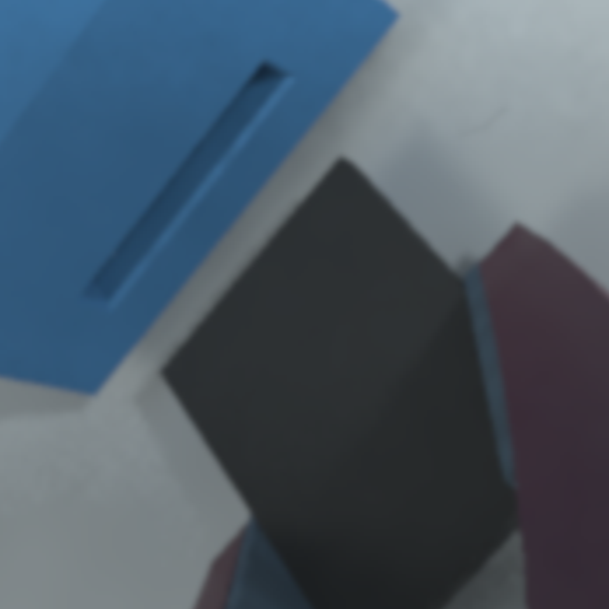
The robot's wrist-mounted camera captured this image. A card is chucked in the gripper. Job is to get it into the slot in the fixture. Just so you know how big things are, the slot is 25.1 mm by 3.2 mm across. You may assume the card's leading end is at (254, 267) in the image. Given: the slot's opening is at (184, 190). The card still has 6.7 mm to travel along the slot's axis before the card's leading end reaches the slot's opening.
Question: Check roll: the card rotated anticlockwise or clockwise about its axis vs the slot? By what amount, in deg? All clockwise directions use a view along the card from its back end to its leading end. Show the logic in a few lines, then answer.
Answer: Across its leading end, its midline runs from (166, 372) to (346, 157)
Matched to the slot, that would run from (169, 373) to (344, 156)
So it's rolled about 2° clockwise
Answer: 2° clockwise
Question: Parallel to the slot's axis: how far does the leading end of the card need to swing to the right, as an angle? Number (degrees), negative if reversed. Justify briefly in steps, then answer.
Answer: Leading end at (254, 267)
30 mm back along its center line: (464, 539)
If it were straight, that would be at (462, 541)
The difference has a component of 2.9 px to the right
At about 14.64 px/mm, that's 2.9 / 14.64 = 0.2 mm
Its back end leans asin(0.2 / 30) = 0° that way
Answer: 0
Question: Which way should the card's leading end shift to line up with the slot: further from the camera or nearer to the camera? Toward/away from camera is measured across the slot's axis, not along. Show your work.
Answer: Leading end at (254, 267), slot at (184, 190)
Gap along the axis ≈ 6.7 mm
Pushed straight in, it lands at (217, 218)
Its miss has a component of 42.0 px further from the camera
Scale that way ≈ 8.03 px/mm
Offset = 42.0 / 8.03 = 5.2 mm
Answer: Nearer
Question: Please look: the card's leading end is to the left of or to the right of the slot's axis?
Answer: Right
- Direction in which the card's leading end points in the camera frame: [-0.55, -0.61, 0.57]
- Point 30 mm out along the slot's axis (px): (379, 451)
